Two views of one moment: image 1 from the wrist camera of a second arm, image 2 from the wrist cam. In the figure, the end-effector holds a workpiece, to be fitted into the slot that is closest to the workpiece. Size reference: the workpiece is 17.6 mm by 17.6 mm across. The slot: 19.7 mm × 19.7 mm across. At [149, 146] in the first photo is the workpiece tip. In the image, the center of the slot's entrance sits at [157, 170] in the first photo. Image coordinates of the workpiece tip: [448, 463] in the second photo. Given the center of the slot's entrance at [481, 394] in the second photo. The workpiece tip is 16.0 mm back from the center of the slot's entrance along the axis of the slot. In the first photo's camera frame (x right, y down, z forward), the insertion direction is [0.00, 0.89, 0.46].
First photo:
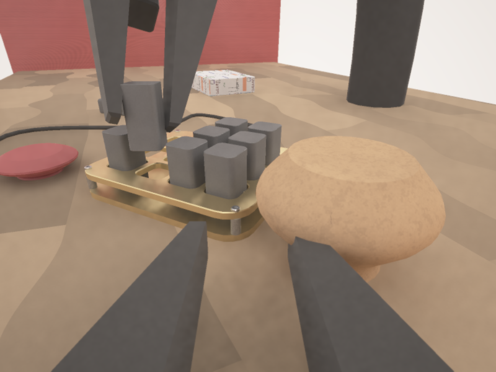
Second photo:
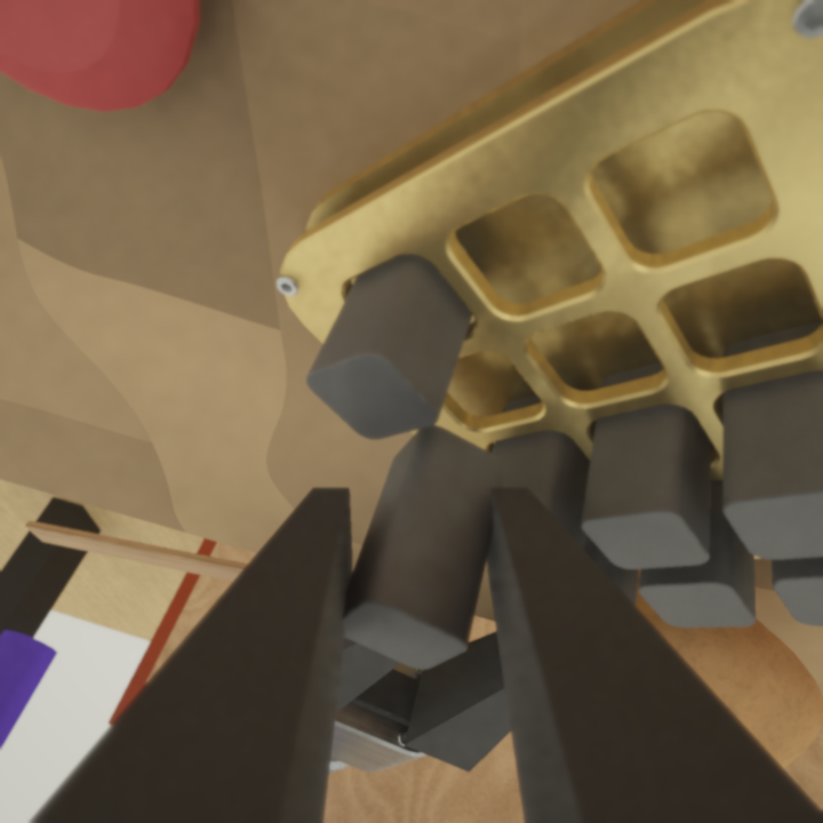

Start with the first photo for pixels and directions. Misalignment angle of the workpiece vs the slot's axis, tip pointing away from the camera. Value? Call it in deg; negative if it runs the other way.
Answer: -3

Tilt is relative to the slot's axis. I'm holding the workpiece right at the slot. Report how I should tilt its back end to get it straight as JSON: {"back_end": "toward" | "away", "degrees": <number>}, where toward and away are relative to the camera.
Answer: {"back_end": "toward", "degrees": 3}

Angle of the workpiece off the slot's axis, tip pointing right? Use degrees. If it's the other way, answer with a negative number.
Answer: 0

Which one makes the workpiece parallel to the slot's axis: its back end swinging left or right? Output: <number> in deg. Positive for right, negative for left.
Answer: 0

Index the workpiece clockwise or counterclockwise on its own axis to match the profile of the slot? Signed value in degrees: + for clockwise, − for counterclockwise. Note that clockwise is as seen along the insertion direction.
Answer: +27

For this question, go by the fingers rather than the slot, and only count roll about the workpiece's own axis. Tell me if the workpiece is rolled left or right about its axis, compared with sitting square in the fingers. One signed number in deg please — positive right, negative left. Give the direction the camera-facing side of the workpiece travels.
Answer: -26

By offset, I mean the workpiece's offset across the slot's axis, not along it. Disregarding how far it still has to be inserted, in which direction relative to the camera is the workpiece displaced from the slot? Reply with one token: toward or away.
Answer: toward

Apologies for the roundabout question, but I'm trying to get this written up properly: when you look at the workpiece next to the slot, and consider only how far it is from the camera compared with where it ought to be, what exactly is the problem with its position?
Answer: It's too close to the camera

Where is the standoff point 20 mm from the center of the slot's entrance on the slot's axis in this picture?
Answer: [152, 138]

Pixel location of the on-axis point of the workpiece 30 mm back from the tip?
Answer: [141, 91]

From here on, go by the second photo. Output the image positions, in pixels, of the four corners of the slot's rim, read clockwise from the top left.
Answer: [413, 374], [497, 347], [551, 415], [469, 434]

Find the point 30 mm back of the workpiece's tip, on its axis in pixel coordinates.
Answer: [405, 613]

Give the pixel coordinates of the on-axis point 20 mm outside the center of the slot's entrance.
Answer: [458, 478]

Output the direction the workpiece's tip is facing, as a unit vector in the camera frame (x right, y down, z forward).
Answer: [0.26, -0.73, 0.63]

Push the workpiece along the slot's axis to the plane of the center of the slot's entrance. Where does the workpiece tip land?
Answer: [467, 398]

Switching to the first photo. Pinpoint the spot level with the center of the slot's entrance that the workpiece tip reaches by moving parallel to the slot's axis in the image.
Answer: [153, 172]

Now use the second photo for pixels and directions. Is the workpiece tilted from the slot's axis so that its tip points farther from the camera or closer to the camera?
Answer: farther

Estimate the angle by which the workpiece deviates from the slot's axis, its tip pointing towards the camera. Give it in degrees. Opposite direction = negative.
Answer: -3
